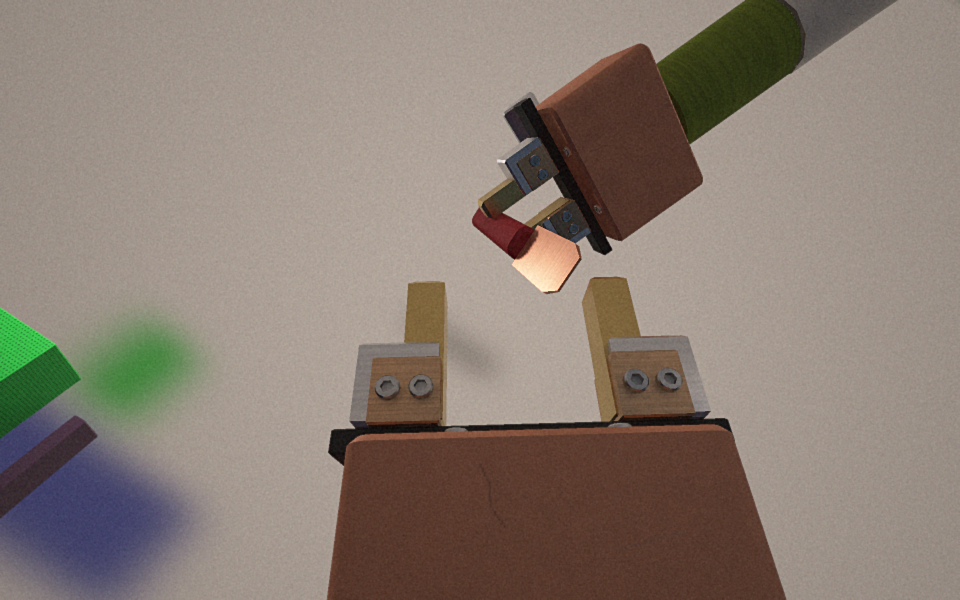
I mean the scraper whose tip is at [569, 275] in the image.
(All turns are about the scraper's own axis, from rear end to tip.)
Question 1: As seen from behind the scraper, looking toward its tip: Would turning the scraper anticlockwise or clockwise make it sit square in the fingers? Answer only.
anticlockwise
